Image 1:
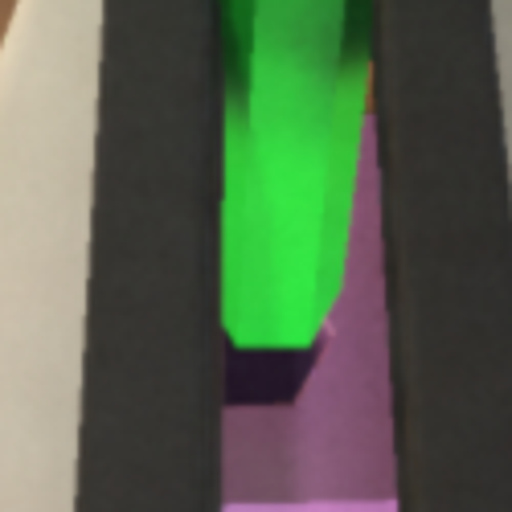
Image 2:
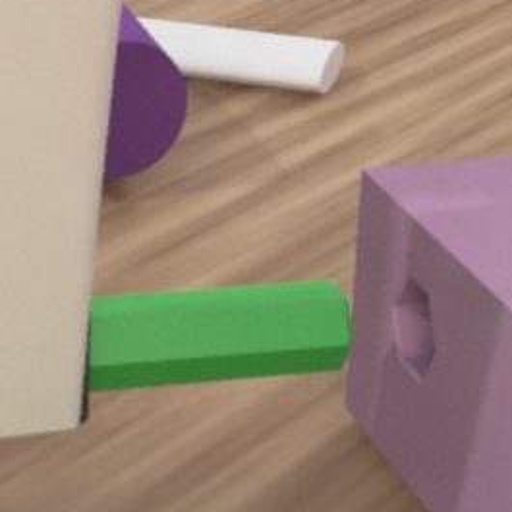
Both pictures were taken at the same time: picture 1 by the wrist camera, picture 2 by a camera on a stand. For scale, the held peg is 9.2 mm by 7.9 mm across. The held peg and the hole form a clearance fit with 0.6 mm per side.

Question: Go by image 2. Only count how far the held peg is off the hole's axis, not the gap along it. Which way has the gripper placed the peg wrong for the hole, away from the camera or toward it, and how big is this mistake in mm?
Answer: Away from the camera, 1.0 mm.
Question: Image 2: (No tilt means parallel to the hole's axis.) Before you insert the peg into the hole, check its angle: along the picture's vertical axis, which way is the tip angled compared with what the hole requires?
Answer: Down
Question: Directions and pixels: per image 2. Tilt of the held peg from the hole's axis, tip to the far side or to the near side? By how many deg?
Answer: 3° to the near side
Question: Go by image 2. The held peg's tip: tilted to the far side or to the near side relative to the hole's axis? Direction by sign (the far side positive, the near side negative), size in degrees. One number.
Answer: -3
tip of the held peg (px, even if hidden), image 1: (271, 292)
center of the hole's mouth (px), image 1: (253, 335)
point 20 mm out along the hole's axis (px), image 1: (244, 187)
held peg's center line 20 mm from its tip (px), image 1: (283, 132)
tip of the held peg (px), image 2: (341, 324)
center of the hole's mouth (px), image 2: (412, 328)
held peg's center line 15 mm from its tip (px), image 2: (195, 336)
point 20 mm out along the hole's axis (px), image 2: (224, 348)
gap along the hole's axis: 7.2 mm
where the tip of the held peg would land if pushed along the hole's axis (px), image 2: (407, 317)
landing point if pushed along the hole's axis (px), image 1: (274, 342)
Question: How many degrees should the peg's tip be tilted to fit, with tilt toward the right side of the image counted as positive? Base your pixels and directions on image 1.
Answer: 3°
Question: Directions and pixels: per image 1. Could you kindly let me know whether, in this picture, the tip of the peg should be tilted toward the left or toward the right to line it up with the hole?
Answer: The tip should be tilted toward the right.
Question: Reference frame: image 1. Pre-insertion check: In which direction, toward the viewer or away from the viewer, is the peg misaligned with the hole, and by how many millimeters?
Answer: Toward the viewer, 0.6 mm
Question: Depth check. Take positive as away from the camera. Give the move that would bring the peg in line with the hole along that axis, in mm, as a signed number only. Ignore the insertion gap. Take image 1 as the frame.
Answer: +0.6
